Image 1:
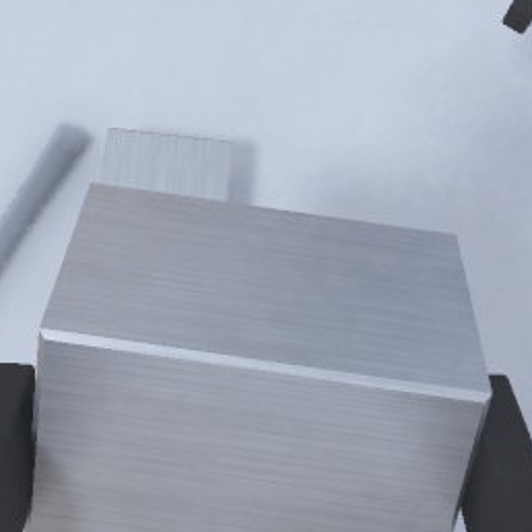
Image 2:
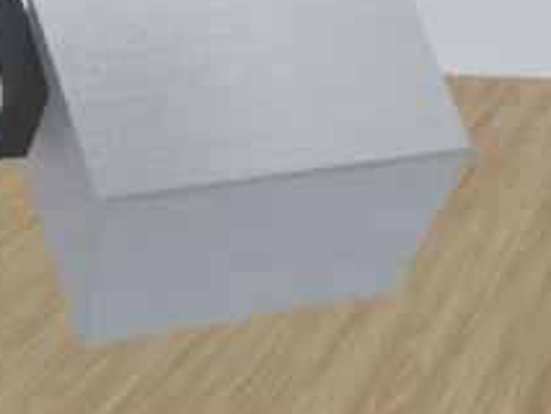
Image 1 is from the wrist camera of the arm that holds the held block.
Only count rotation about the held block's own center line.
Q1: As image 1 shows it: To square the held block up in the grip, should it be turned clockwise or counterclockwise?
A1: Counterclockwise
